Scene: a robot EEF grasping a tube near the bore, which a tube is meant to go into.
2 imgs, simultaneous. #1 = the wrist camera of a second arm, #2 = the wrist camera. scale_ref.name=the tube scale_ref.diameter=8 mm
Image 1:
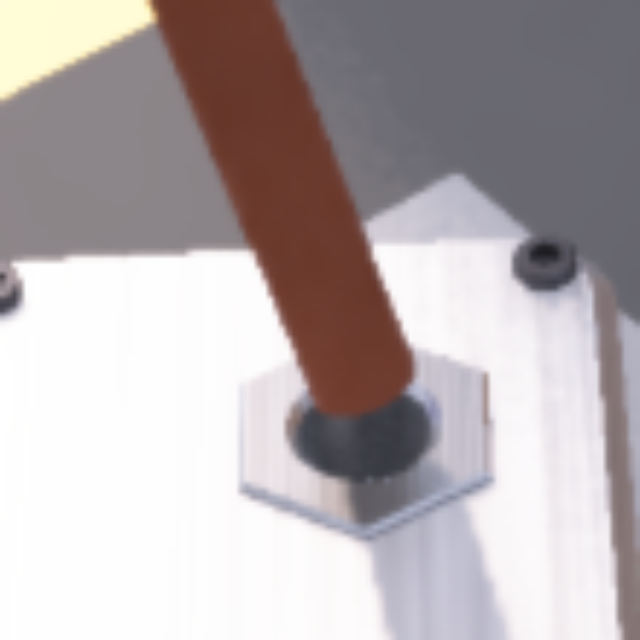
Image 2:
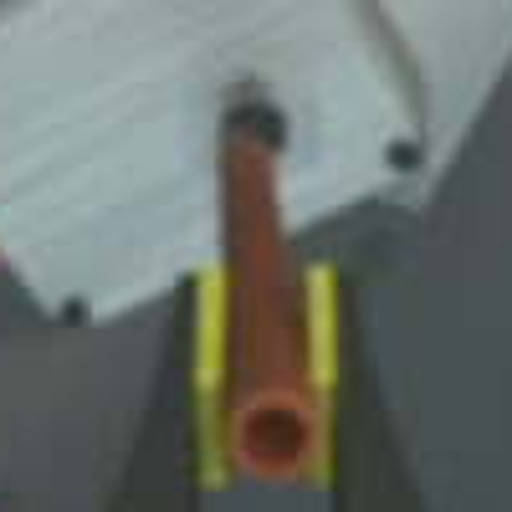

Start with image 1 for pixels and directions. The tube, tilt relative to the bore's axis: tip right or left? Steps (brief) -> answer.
Tip at [364, 381]
20 mm back along its center line: [272, 154]
If it were straight, that would be at [346, 176]
The difference has a component of 72.1 px left
At about 14.59 px/mm, that's 72.1 / 14.59 = 4.9 mm
Its rear end leans asin(4.9 / 20) = 14° that way, so its tip points right
Final answer: Right
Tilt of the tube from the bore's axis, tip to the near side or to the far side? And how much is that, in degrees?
12° to the near side
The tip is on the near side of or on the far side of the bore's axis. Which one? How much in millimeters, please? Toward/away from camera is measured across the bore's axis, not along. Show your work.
Image 1: tip at [364, 381], bore at [364, 424]
Image 2: tip at [244, 163], bore at [252, 134]
Let g be the gap along the axis, d the offset away from image 1's camera, and s the offset to the right in image 1
s ≈ 0.3 mm
In image 1 it looks 3.1 mm out along the axis: 0.69 g + 0.72 d = 3.1
In image 2 it looks 4.1 mm out along the axis: 0.51 g - 0.48 d + 0.72 s = 4.1
Solving: g = 6.1 mm, d = -1.6 mm
Final answer: 1.6 mm to the near side
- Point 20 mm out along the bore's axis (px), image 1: [346, 226]
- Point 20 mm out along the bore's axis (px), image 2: [251, 210]
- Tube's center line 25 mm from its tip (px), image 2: [249, 207]
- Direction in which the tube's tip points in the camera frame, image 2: [-0.04, -0.25, 0.97]
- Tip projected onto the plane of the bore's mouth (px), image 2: [244, 141]
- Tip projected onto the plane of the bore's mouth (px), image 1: [369, 440]
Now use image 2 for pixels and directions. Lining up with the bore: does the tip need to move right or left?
Right
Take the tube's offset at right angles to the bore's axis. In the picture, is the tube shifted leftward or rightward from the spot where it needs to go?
It's shifted leftward.
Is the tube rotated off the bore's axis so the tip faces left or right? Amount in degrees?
2° left
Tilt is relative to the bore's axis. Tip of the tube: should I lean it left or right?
Right.
